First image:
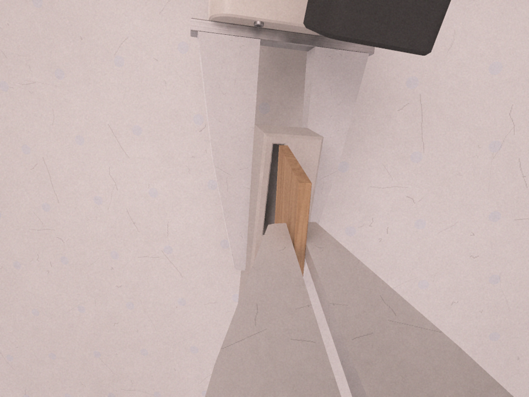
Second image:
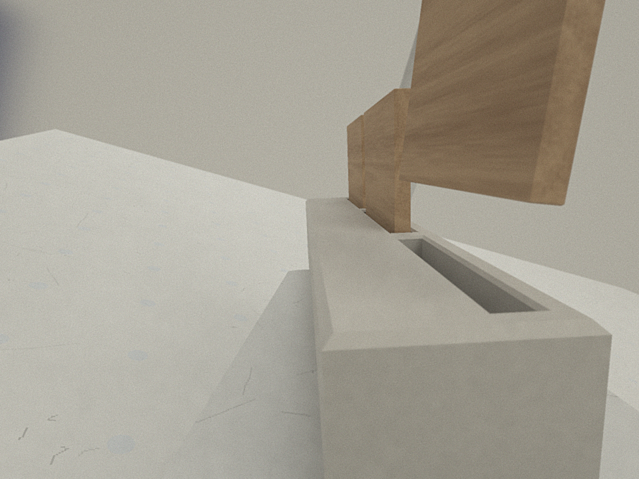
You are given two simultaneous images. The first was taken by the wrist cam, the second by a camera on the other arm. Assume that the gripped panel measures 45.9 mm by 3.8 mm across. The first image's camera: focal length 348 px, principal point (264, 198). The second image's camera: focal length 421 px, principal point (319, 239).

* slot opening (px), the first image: (273, 192)
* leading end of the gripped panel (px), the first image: (280, 194)
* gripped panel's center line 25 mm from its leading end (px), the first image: (287, 216)
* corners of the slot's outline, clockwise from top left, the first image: (273, 144), (284, 144), (273, 235), (263, 235)
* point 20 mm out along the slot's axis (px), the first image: (283, 207)
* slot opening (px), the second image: (445, 260)
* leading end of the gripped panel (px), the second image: (453, 188)
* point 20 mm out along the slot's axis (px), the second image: (447, 138)
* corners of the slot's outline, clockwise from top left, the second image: (397, 236), (422, 235), (542, 308), (493, 311)
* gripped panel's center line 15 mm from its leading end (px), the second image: (468, 87)
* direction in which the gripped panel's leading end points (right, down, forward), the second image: [-0.10, 0.98, 0.18]
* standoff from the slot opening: 12.2 mm
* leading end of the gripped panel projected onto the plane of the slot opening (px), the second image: (451, 265)
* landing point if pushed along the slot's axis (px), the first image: (274, 185)
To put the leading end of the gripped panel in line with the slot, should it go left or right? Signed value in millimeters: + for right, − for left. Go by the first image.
-0.4
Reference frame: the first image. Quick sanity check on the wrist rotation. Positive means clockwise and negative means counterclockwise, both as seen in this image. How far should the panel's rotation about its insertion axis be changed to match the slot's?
3.5°
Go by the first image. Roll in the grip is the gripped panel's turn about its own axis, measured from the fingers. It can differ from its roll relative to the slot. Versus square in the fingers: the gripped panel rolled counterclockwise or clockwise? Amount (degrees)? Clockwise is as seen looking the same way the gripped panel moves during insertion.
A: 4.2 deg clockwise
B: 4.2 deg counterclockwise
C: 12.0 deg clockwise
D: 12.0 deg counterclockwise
A
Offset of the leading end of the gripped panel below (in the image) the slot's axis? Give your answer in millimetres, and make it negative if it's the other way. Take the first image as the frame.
-3.1
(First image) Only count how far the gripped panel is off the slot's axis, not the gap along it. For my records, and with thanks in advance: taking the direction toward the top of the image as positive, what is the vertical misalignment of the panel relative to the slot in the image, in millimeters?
+3.1 mm
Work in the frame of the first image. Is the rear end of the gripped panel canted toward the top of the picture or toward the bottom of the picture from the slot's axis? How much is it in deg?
1.0 deg up
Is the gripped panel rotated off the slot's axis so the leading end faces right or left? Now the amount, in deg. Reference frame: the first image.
7.7 deg right
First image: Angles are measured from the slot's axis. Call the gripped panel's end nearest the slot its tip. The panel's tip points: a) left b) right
b
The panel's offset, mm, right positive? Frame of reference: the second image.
1.0 mm
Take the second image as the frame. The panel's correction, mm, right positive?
-1.0 mm
